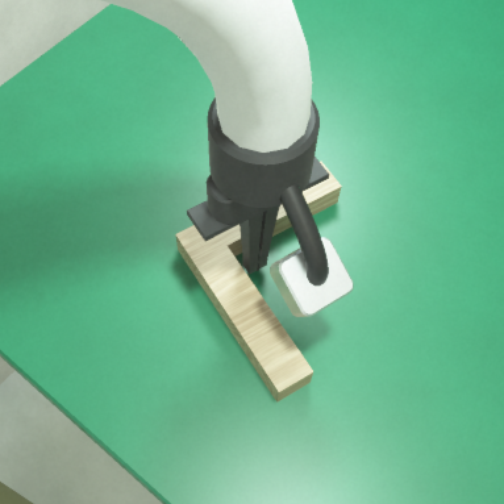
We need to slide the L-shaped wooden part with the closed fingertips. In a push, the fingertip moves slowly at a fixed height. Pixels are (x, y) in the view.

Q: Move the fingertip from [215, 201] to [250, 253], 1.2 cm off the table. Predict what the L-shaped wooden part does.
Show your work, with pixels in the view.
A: In the view, it goes mostly down.
The center of mass is at [256, 264].
The push's line passes through the center of mass.
Pushing down, through the center of mass, slides it with almost no turn.
Answer: It slides along with almost no turn.
